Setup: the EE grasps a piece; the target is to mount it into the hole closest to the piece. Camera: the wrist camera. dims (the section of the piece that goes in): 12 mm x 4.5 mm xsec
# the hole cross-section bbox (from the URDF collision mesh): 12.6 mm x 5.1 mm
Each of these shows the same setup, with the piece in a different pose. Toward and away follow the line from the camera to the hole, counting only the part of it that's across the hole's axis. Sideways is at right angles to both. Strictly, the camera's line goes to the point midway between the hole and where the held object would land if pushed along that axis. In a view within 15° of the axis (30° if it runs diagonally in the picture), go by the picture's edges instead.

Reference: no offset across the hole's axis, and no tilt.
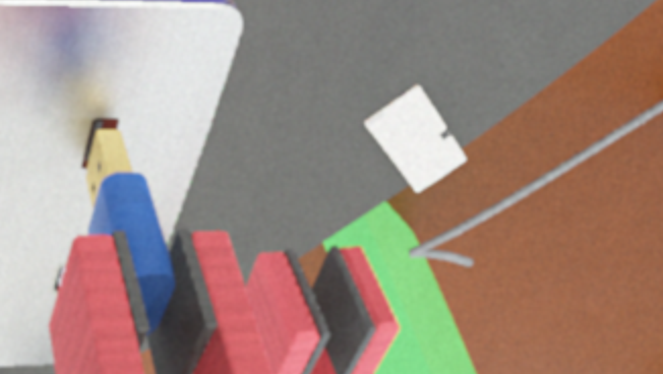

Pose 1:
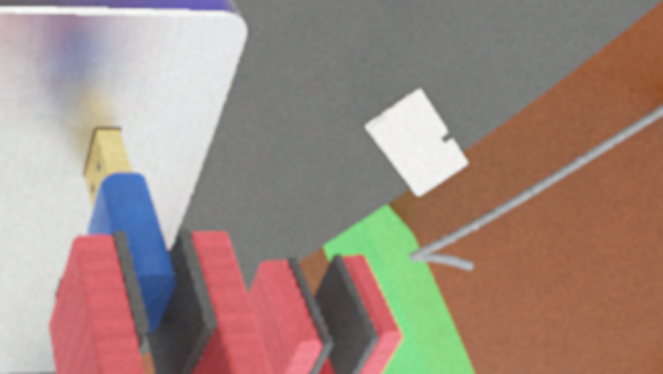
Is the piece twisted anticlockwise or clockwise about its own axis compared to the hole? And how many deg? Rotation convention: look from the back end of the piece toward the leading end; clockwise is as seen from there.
0 degrees
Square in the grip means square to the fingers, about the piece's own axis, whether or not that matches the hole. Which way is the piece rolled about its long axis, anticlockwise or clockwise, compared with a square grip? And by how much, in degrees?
0 degrees
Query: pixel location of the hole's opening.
(102,153)

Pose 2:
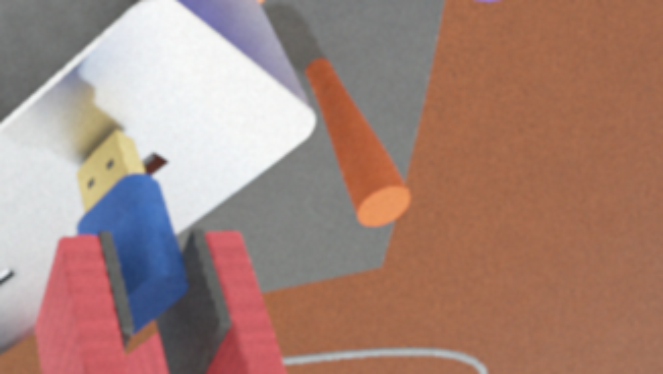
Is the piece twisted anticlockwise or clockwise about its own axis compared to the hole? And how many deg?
Anticlockwise, 7 degrees
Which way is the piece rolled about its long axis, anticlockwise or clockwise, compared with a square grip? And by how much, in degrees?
Clockwise, 28 degrees
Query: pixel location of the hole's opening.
(137,175)

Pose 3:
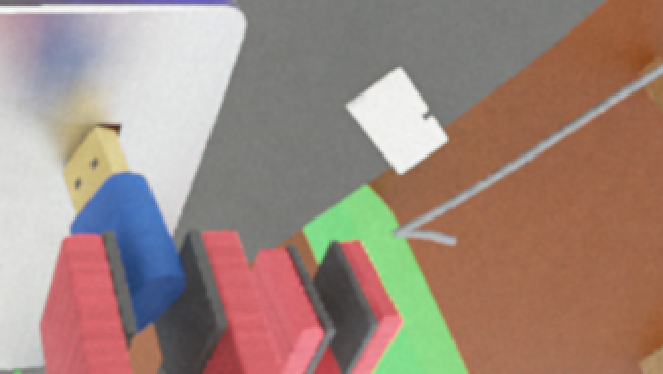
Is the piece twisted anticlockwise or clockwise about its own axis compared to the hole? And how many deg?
Clockwise, 22 degrees
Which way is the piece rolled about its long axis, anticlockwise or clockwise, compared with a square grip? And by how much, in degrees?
Clockwise, 22 degrees
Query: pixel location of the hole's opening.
(102,148)

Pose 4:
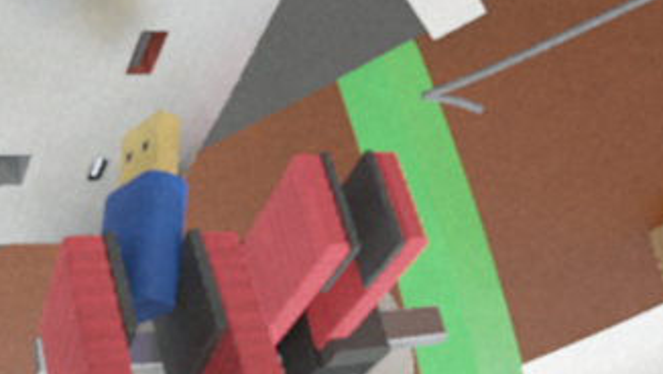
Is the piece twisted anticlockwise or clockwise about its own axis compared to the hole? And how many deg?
Clockwise, 17 degrees
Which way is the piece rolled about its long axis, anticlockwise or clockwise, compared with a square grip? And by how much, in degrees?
Clockwise, 16 degrees
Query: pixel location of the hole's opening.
(146,53)
